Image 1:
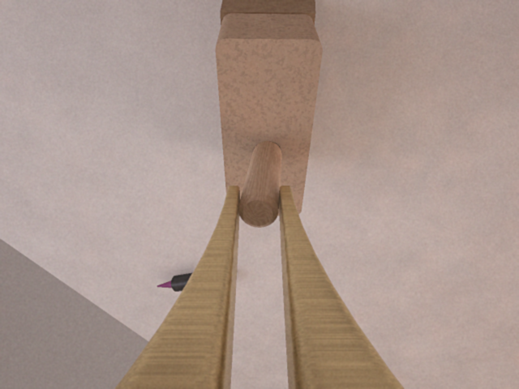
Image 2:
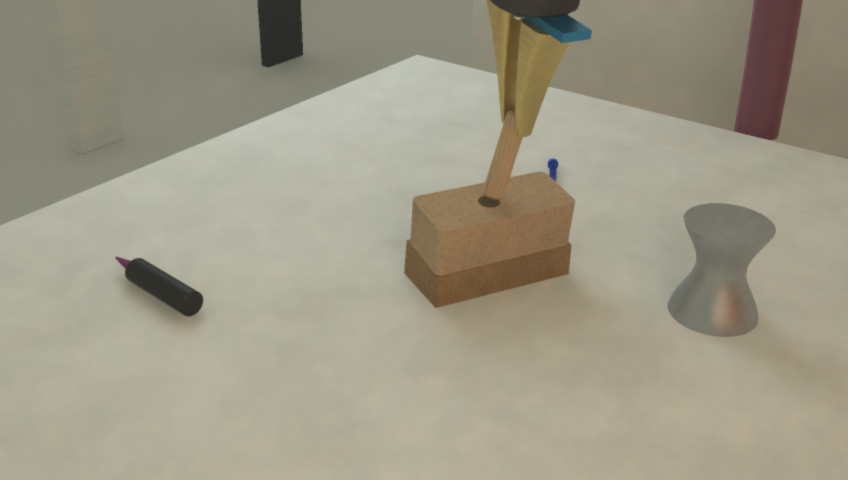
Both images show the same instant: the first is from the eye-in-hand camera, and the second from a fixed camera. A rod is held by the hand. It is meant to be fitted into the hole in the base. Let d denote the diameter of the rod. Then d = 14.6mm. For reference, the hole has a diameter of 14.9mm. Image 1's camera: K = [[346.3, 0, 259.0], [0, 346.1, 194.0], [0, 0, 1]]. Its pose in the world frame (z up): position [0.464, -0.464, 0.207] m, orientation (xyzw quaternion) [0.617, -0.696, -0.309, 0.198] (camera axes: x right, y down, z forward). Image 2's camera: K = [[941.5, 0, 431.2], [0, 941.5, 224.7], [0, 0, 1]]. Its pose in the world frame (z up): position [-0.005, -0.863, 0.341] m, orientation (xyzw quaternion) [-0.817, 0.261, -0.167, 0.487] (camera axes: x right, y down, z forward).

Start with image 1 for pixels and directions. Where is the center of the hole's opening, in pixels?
[267, 153]
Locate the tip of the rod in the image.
[267, 153]
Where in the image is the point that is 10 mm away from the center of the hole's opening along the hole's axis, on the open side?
[267, 164]
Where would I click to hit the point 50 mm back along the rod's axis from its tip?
[259, 200]
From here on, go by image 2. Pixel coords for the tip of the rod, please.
[492, 196]
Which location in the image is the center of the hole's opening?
[488, 201]
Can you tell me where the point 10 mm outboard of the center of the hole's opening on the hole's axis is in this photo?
[490, 188]
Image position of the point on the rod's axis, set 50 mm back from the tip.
[514, 126]
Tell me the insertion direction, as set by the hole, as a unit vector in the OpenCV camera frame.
[-0.07, 0.83, 0.55]
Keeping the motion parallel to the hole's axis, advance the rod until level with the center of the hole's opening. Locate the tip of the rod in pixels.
[491, 200]
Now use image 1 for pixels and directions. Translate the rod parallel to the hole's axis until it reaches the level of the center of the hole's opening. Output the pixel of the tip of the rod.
[267, 149]
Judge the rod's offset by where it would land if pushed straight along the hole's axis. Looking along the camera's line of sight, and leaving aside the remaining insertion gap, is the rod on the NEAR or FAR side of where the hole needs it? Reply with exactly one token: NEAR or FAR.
NEAR
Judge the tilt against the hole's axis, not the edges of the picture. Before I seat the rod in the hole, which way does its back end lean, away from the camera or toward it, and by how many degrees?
Toward the camera, by 15 degrees.
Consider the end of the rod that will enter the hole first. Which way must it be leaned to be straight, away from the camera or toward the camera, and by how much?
Toward the camera, 15°
